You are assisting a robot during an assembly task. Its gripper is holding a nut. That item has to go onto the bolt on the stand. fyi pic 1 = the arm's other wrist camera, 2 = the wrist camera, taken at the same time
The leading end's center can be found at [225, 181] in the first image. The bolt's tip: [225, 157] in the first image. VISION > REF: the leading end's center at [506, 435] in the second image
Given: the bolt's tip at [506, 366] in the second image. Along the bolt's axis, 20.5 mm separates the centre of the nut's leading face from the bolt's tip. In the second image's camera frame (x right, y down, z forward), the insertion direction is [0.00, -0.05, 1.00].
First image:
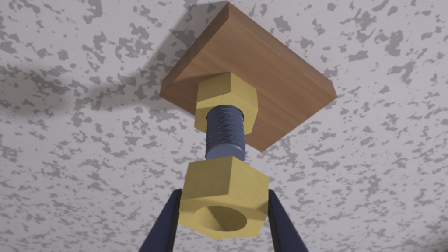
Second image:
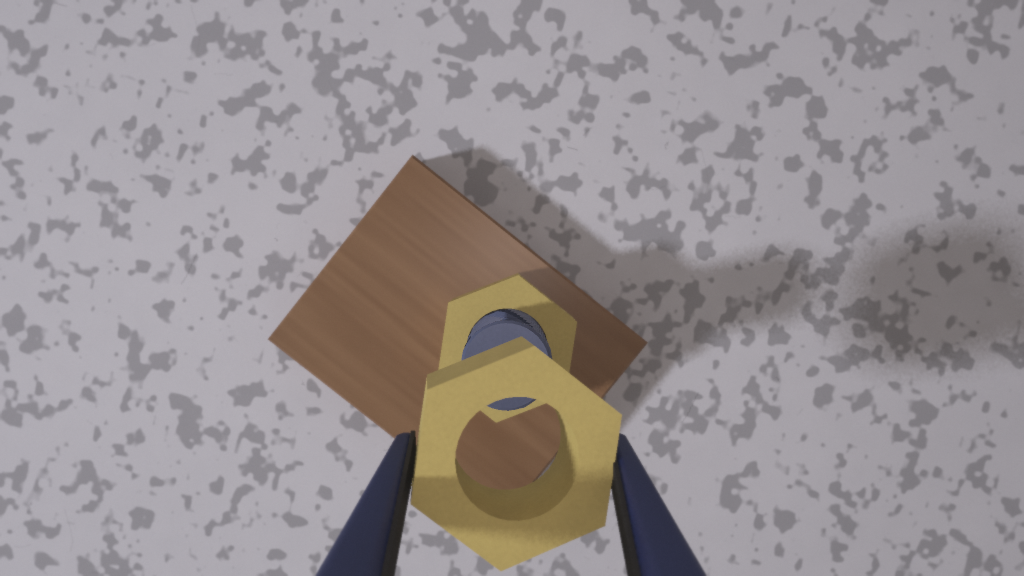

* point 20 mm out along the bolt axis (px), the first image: [225, 193]
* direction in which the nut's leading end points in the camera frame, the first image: [0.11, -0.73, 0.68]
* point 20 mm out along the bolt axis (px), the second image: [505, 382]
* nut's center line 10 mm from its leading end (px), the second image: [512, 448]
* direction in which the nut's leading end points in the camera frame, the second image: [-0.11, -0.03, 0.99]
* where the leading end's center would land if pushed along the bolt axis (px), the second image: [507, 411]
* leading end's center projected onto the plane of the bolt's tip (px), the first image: [225, 144]
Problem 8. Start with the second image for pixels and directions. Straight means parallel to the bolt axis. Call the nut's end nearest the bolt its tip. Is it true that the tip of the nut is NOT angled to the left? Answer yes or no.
no
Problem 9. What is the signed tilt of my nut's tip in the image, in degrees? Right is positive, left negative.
-6°
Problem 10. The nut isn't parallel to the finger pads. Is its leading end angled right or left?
left
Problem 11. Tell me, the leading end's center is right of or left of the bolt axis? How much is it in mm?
0 mm
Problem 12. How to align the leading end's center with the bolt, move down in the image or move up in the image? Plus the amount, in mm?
up, 10 mm
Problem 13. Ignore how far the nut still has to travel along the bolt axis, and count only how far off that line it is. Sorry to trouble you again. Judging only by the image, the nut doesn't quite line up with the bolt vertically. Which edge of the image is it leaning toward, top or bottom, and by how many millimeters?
Bottom, 10 mm
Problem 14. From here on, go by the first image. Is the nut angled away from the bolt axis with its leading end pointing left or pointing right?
right
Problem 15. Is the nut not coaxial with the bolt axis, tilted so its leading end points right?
yes
